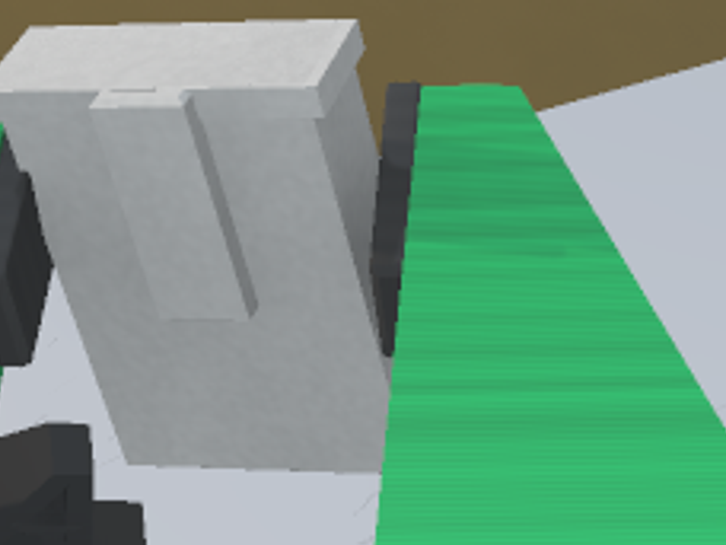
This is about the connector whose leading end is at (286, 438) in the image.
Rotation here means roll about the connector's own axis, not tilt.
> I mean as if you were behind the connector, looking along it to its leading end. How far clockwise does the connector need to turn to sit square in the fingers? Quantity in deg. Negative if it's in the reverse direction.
-13

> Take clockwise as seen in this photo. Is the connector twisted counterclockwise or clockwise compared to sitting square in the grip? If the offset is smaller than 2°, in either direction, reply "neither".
clockwise
